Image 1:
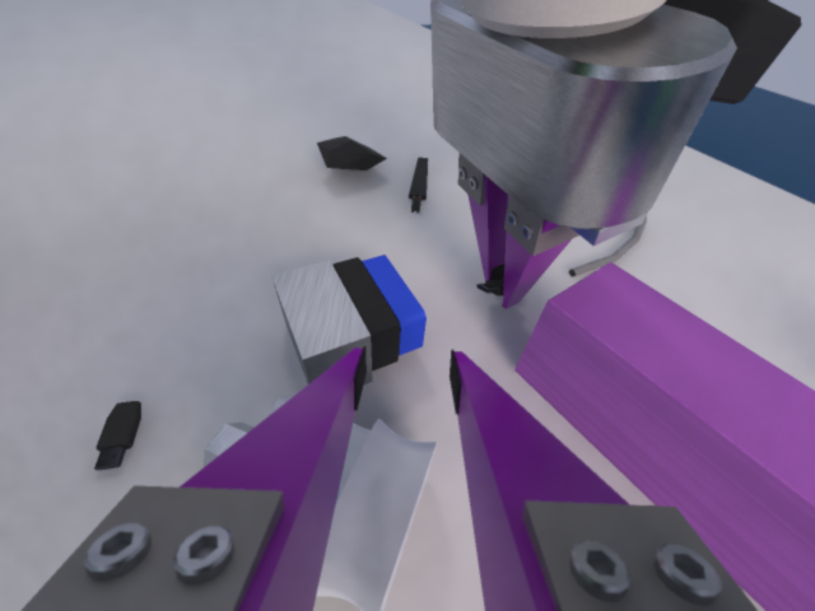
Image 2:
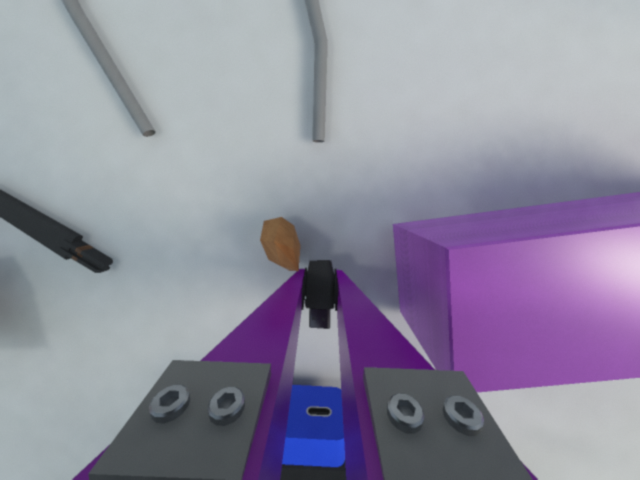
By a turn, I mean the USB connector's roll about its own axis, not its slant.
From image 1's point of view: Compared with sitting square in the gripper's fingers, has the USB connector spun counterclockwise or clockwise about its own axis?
Counterclockwise
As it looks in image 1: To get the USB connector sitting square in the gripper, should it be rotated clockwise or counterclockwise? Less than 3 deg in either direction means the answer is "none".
Clockwise
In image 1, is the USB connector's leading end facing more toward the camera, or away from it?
Toward
